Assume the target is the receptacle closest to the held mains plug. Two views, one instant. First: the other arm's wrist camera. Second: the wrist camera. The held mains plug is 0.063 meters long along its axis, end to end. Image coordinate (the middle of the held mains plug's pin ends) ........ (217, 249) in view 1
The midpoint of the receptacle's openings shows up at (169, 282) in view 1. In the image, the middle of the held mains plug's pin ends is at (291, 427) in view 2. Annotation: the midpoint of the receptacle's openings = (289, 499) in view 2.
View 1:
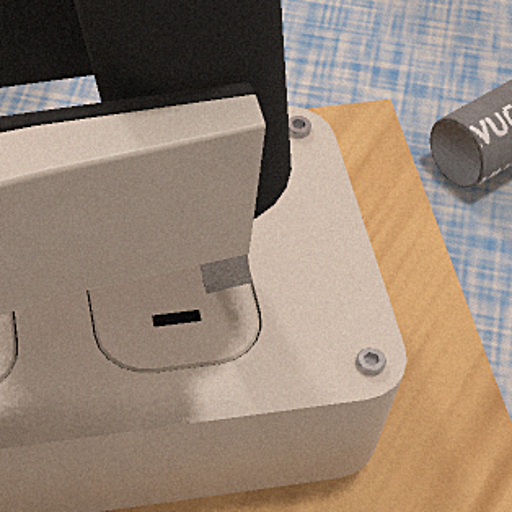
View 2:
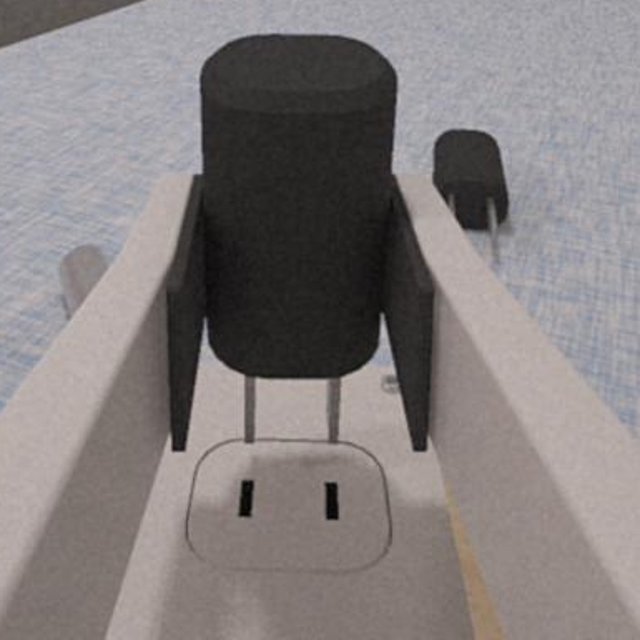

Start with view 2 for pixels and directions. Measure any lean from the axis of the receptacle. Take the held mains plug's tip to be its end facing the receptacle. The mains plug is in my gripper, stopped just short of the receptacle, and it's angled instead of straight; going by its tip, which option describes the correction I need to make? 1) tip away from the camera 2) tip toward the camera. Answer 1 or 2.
2

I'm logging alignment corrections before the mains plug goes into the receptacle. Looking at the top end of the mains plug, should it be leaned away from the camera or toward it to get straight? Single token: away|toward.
away
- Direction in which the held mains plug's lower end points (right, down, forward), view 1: [0.16, 0.47, 0.87]
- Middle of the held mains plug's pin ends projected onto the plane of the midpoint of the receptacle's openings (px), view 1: (214, 277)

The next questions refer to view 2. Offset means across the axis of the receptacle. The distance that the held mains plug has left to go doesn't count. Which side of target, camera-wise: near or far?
Far.
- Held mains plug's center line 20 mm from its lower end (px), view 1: (201, 154)
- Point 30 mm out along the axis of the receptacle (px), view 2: (289, 318)
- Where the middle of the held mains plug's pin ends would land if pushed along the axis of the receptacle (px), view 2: (290, 464)
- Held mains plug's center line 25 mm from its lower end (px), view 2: (293, 299)
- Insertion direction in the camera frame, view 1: [0.00, 0.52, 0.86]

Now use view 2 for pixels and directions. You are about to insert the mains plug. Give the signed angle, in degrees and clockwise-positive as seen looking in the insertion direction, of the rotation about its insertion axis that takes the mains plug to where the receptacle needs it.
+2.1°

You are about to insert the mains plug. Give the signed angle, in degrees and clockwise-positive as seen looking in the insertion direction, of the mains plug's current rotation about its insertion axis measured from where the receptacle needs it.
-2.1°

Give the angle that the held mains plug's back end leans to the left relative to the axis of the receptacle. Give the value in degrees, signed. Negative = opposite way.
-0.7

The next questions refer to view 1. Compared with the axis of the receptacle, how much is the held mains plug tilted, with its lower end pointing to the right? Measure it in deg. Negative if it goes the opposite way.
8.8
